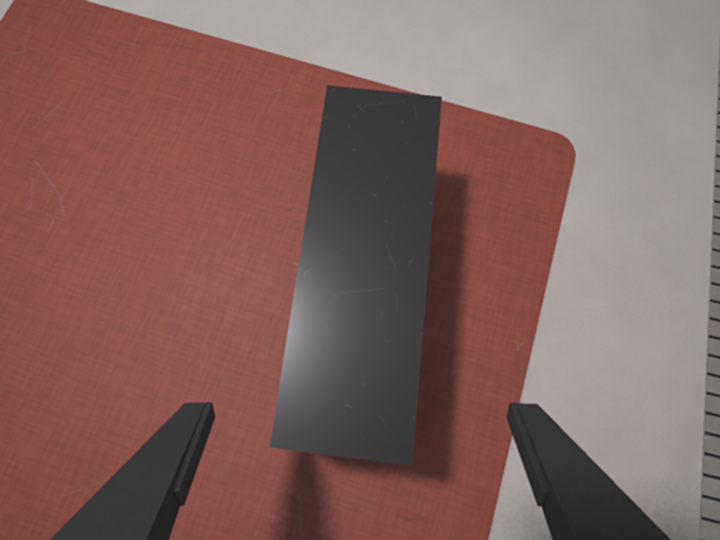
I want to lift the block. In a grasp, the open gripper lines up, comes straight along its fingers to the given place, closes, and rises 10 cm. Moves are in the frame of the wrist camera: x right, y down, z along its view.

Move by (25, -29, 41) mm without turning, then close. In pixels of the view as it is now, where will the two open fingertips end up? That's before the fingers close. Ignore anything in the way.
(319, 294) and (541, 294)

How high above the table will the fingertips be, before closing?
44 mm

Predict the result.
A finger hits the block on the way in.
